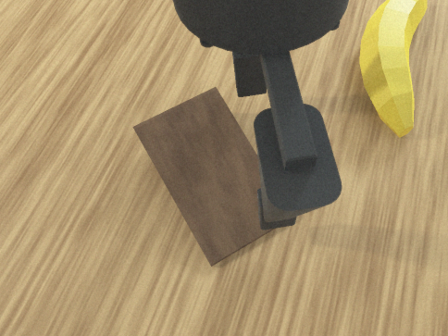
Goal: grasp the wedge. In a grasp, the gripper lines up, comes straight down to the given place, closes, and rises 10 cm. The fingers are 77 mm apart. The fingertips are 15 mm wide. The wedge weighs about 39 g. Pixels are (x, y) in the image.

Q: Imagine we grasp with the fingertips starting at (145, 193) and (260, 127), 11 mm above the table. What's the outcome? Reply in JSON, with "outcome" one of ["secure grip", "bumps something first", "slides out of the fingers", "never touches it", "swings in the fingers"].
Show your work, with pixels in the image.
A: Way in: clear.
The fingers overlap it by 8 mm from their tips.
Width at the pads: 53 mm
Once gripped, the pads press on it head-on.
Weight: about 39 g
Center of mass: (205, 161), 0 mm horizontally from the middle of where it's gripped
The pads can hold that.
Answer: {"outcome": "secure grip"}
